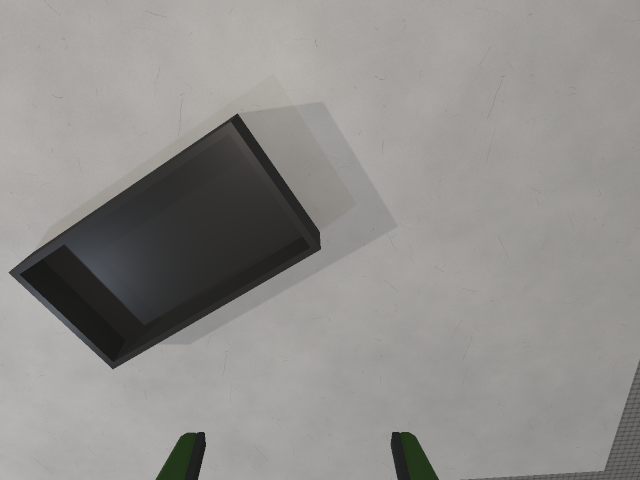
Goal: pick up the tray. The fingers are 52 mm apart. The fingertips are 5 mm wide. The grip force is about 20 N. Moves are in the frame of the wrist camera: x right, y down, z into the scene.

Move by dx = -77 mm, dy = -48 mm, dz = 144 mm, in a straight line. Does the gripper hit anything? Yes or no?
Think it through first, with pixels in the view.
Path of the gripper's tip: (299, 437) to (182, 253)
Height above the table: 147 mm to -6 mm
After 161 mm, a finger hits the tray at (230, 262).
Answer: Yes

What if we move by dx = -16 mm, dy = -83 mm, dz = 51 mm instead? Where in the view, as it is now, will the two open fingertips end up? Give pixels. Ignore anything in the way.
(197, 168) and (329, 171)

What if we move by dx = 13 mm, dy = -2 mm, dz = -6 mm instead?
(247, 441) and (441, 440)
